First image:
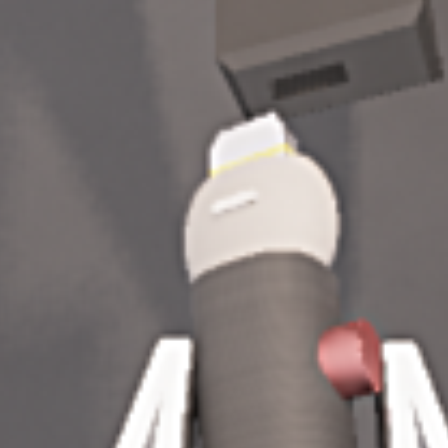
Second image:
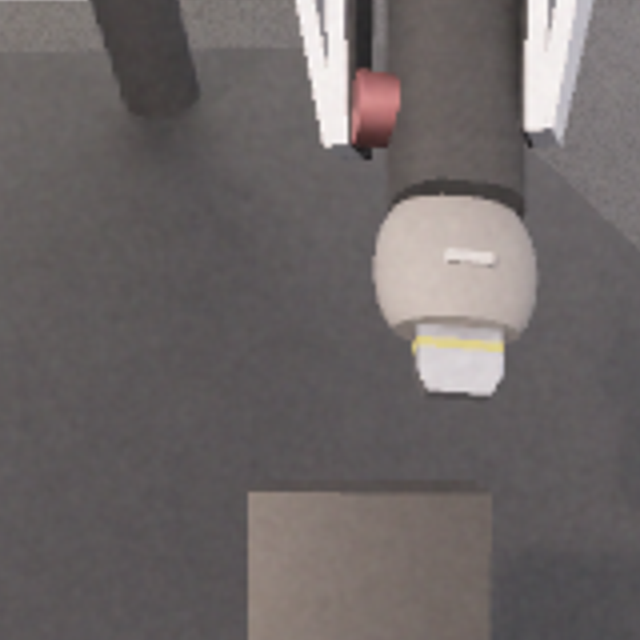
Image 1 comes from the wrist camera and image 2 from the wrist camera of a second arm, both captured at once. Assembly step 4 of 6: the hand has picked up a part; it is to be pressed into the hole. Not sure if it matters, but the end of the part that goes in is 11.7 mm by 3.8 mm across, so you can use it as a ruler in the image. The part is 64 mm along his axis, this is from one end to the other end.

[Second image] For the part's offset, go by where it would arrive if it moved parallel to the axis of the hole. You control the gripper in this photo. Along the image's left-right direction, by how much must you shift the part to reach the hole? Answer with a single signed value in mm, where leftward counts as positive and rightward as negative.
+8.1 mm
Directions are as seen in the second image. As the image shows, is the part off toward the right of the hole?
Yes
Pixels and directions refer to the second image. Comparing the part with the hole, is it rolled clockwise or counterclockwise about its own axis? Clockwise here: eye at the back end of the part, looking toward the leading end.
counterclockwise
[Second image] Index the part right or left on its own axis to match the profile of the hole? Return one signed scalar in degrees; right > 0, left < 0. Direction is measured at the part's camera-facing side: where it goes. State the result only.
-10
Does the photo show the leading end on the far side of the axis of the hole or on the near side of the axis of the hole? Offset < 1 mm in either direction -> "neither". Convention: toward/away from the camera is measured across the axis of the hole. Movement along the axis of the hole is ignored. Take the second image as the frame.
near side
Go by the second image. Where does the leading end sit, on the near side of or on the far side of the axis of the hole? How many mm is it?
near side, 3.7 mm
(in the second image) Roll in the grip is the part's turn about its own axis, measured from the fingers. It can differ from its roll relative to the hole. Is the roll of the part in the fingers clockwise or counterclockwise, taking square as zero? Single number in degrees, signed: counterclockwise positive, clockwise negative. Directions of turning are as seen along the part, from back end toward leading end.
27
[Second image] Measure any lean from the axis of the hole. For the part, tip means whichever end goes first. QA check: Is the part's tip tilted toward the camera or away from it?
The tip is tilted 10° toward the camera.
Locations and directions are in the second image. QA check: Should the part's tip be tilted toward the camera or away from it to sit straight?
The tip should be tilted 10° away from the camera.
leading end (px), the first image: [250, 128]
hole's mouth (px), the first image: [308, 81]
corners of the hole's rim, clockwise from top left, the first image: [266, 81], [342, 61], [350, 81], [274, 101]
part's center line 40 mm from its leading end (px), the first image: [273, 388]
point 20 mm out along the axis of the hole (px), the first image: [314, 179]
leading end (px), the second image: [457, 396]
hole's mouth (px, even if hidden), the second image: [396, 484]
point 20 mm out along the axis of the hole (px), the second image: [397, 336]
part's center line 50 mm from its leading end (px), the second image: [454, 48]
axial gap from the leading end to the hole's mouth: 11.4 mm
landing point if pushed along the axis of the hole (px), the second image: [456, 481]
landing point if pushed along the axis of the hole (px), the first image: [249, 74]
